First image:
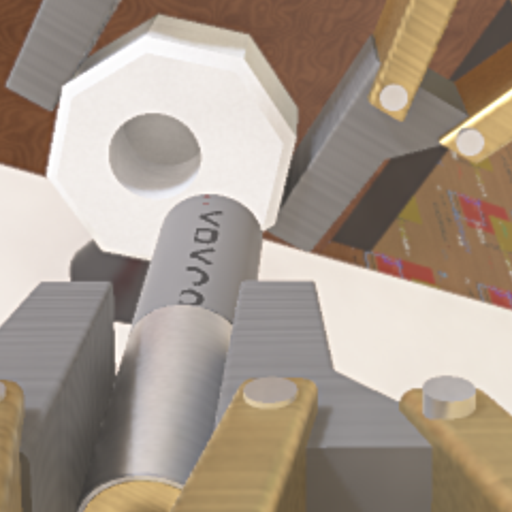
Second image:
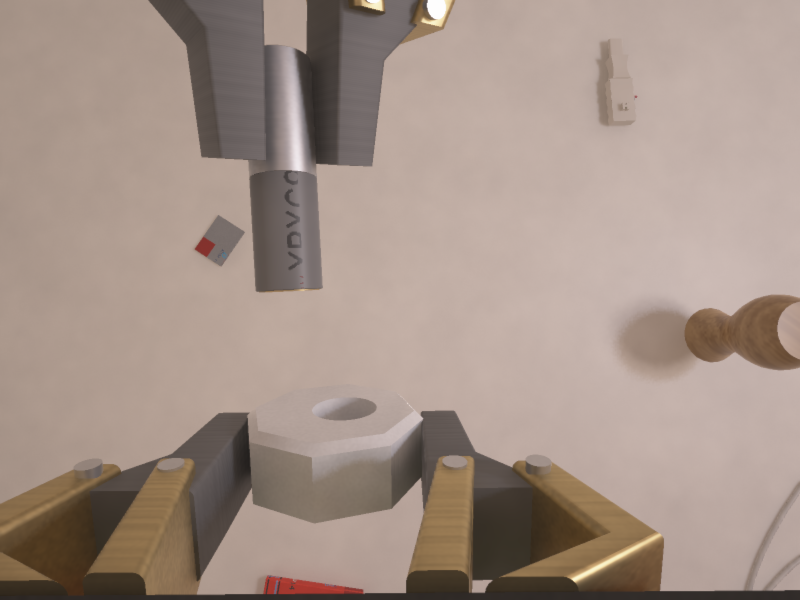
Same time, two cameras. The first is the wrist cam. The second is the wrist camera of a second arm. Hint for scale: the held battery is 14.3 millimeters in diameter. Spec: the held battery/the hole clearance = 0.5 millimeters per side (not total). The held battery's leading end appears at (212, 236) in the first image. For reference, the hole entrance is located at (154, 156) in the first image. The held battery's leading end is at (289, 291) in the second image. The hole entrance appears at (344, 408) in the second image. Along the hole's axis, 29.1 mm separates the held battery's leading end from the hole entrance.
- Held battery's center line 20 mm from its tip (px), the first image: (191, 329)
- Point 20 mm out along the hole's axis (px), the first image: (134, 208)
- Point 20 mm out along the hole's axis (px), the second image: (342, 325)
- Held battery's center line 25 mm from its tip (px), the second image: (283, 175)
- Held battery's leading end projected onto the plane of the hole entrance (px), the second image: (295, 418)
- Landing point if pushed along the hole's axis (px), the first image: (229, 156)
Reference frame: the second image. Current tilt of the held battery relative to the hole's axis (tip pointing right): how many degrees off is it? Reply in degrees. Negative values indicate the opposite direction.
1.1
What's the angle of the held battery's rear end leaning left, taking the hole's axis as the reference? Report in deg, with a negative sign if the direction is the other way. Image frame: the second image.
1.1
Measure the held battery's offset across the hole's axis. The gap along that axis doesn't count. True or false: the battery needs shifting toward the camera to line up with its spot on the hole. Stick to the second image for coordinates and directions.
False
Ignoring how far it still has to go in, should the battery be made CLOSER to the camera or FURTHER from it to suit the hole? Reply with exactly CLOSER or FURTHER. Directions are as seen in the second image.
FURTHER
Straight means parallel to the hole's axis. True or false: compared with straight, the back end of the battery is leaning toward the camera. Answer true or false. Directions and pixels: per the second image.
false
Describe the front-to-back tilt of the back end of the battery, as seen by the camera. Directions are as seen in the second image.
Leaning away from the camera
